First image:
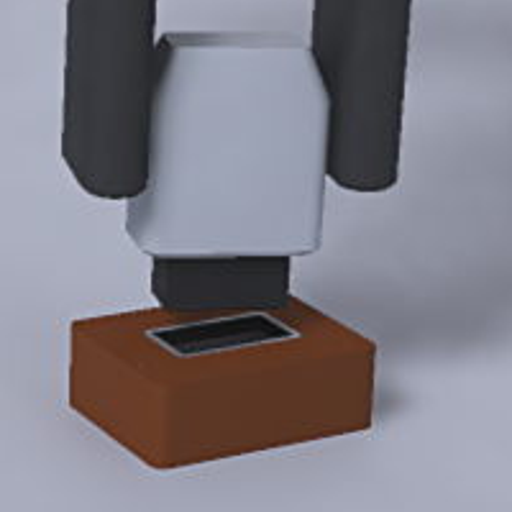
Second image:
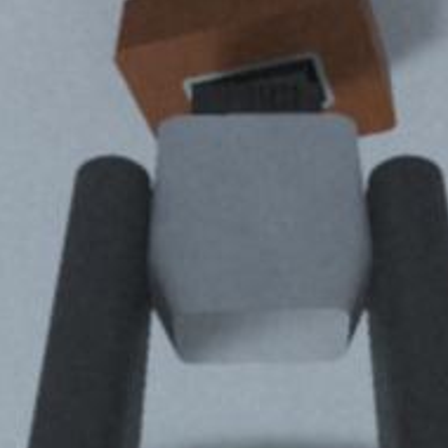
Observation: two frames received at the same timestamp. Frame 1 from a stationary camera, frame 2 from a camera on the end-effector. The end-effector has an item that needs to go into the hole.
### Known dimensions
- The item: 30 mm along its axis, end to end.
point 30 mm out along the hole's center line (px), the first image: [234, 75]
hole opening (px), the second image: [258, 92]
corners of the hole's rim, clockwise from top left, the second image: [188, 83], [311, 56], [328, 101], [209, 126]
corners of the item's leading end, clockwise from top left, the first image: [150, 292], [270, 290], [287, 309], [164, 312]
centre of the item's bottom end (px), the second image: [256, 104]
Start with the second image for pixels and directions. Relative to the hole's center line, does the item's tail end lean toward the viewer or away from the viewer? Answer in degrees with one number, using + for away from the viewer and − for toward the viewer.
-1
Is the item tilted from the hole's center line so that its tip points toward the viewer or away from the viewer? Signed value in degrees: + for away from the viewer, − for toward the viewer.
1
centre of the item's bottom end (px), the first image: [218, 300]
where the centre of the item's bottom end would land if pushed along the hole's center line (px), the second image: [256, 83]
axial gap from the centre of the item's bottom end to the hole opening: 3 mm
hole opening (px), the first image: [222, 334]
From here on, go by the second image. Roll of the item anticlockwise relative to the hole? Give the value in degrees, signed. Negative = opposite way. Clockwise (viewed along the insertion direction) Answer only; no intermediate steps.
-17
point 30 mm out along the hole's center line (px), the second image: [256, 317]
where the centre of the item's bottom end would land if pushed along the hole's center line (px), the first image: [217, 329]
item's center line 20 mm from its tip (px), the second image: [259, 247]
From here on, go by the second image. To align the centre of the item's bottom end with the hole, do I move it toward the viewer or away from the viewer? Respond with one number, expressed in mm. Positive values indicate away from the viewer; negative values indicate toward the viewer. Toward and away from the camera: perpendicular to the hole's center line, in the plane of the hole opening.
1
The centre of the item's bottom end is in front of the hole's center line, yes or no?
yes
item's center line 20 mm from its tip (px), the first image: [229, 128]
